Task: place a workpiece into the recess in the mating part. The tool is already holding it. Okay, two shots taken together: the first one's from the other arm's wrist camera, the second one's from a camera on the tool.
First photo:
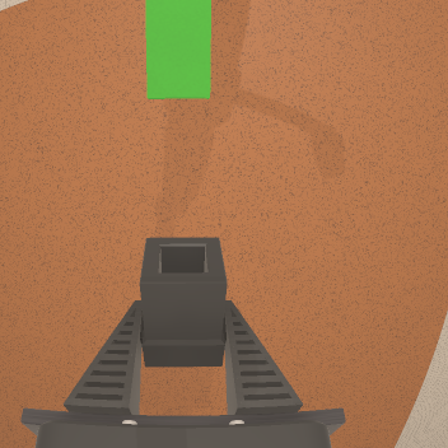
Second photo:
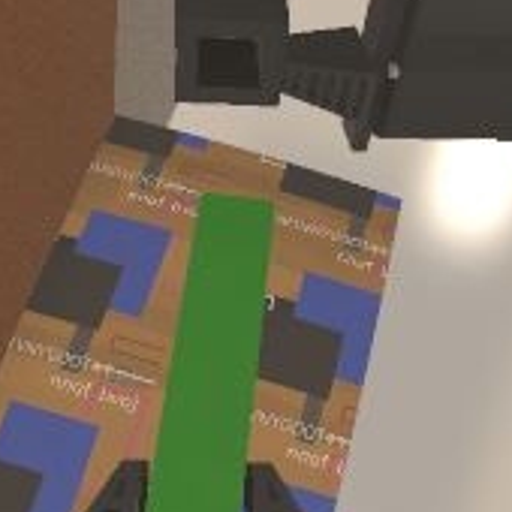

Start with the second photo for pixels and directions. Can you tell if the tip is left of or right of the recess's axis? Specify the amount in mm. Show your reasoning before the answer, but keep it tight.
Tip at (236, 219), recess at (229, 65)
Gap along the axis ≈ 56.9 mm
Pushed straight in, it lands at (235, 69)
Its miss has a component of 6.0 px right
Scale that way ≈ 3.72 px/mm
Offset = 6.0 / 3.72 = 1.6 mm
Answer: 1.6 mm right
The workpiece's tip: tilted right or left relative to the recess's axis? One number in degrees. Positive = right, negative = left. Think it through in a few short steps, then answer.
Tip at (236, 219)
50 mm back along its center line: (209, 410)
If it were straight, that would be at (236, 412)
The difference has a component of 27.6 px left
At about 5.17 px/mm, that's 27.6 / 5.17 = 5.3 mm
Its tail end leans asin(5.3 / 50) = 6° that way, so its tip points right
Answer: 6
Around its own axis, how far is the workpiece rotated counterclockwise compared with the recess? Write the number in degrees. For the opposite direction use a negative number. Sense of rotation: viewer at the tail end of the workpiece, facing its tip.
1
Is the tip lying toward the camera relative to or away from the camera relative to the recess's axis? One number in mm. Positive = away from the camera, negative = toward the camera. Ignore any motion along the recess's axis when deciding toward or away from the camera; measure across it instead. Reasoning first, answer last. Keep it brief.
The second photo: tip at (236, 219), recess at (229, 65)
The first photo: tip at (178, 97), recess at (183, 257)
Let g be the gap along the axis, d the offset away from the second photo's camera, and s the offset to the right in the second photo
s ≈ 1.6 mm
In the second photo it looks 35.2 mm out along the axis: 0.6 g + 0.8 d = 35.2
In the first photo it looks 46.0 mm out along the axis: 0.82 g - 0.04 d - 0.56 s = 46.0
Solving: g = 57.2 mm, d = 1.1 mm
Answer: 1.1
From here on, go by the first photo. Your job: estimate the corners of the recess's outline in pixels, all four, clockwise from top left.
(160, 245), (205, 244), (208, 271), (158, 271)
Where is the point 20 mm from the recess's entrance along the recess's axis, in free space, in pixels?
(182, 208)
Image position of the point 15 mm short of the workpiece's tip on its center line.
(178, 47)
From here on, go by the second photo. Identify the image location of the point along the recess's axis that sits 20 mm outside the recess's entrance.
(229, 111)
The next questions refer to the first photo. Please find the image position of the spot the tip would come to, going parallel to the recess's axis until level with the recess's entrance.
(179, 260)
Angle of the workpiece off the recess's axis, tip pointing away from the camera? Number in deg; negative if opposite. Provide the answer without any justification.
-6
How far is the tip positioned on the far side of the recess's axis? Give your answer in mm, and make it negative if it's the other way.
-1.7
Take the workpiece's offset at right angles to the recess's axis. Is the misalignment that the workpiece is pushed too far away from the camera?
No
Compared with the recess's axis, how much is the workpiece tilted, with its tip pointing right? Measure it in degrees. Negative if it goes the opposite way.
0
